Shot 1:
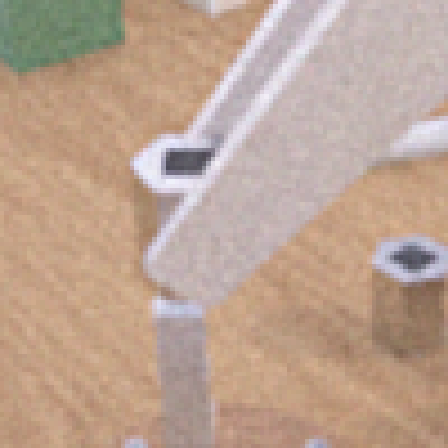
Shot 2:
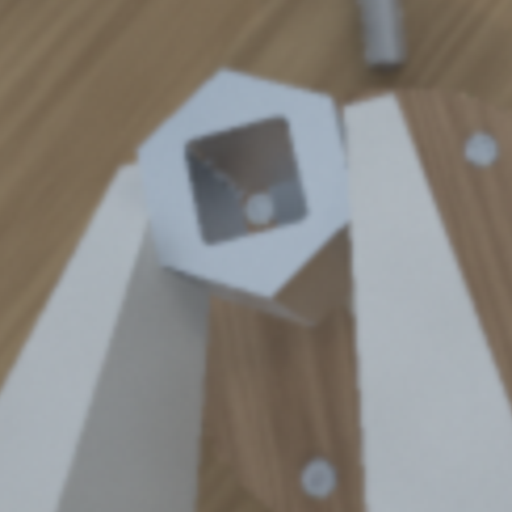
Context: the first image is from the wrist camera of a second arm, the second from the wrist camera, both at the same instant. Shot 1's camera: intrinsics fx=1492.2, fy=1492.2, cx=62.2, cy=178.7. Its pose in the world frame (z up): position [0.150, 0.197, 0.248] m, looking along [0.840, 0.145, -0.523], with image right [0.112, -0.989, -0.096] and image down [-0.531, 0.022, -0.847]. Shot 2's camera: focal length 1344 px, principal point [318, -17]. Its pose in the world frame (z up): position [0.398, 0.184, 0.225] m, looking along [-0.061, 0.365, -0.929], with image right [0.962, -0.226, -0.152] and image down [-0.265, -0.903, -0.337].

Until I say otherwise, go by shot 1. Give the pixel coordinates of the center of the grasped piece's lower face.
[196, 274]
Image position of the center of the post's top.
[180, 300]
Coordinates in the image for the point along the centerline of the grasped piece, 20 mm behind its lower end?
[190, 185]
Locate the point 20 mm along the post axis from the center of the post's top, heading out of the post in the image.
[174, 213]
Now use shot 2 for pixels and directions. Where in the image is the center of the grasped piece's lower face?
[293, 227]
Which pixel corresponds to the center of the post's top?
[314, 204]
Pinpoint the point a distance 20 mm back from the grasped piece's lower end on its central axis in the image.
[256, 190]
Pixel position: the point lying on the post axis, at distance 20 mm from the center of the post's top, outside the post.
[283, 166]
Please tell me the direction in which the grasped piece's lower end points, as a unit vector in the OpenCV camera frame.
[0.16, 0.34, 0.93]
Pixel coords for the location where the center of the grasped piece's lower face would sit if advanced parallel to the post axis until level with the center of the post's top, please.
[304, 239]
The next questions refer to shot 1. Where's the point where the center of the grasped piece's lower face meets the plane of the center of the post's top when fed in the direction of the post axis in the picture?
[198, 306]
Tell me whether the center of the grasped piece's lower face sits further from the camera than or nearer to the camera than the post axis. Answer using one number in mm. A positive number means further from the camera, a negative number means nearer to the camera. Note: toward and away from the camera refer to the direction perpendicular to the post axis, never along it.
-2.2
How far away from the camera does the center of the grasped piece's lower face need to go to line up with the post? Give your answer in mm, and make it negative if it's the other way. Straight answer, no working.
2.2
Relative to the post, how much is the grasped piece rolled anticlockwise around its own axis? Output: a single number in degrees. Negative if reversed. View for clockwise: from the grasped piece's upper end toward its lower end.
0.0
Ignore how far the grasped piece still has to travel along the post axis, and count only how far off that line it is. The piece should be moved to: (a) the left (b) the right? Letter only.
a
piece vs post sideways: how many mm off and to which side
3.3 mm, right
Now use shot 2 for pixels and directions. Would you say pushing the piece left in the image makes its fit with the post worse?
Yes
